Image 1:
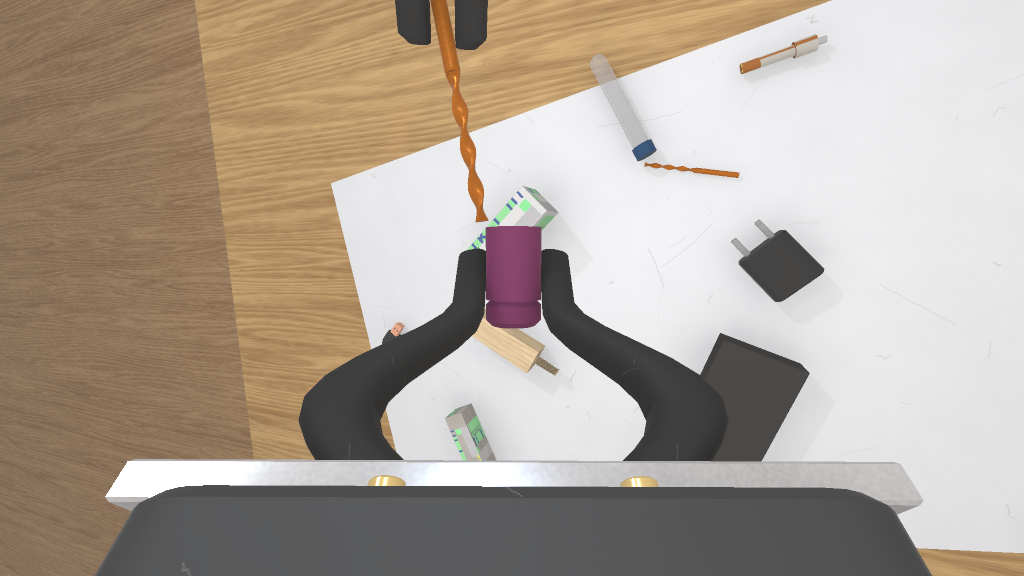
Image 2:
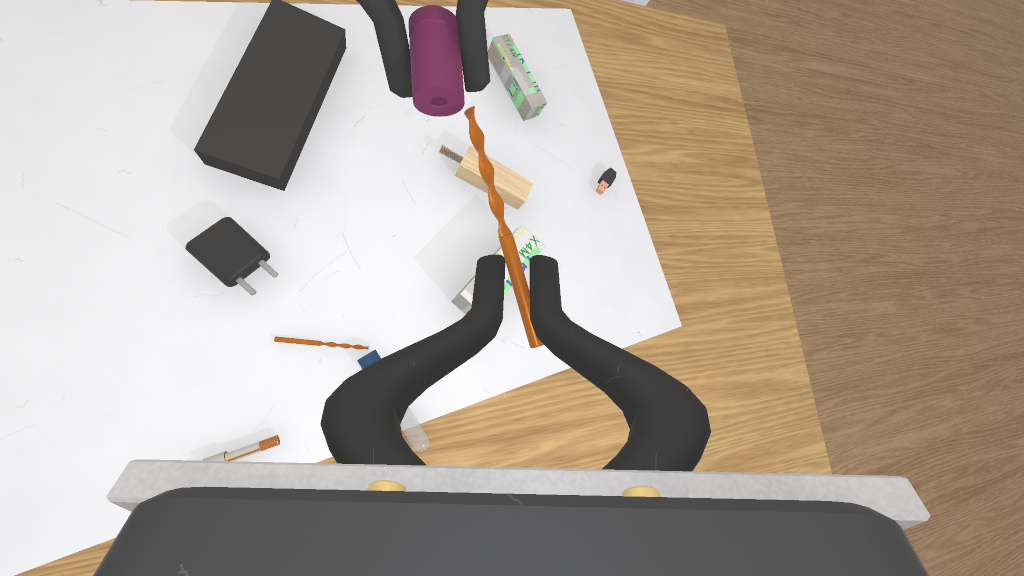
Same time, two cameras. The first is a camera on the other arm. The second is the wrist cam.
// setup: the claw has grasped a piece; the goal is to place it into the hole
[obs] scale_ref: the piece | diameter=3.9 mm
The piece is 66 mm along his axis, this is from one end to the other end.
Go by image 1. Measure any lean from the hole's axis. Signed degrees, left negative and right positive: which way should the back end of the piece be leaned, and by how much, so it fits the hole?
+11°

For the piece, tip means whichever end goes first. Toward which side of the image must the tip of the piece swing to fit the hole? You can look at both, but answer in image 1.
Left

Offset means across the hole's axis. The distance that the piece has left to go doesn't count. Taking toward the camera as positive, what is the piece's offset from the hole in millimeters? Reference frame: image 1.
-2 mm

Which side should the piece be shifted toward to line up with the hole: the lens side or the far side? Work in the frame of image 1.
the lens side

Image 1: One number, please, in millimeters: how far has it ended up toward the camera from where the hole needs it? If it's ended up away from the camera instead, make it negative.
-2 mm

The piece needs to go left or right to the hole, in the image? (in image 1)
Right
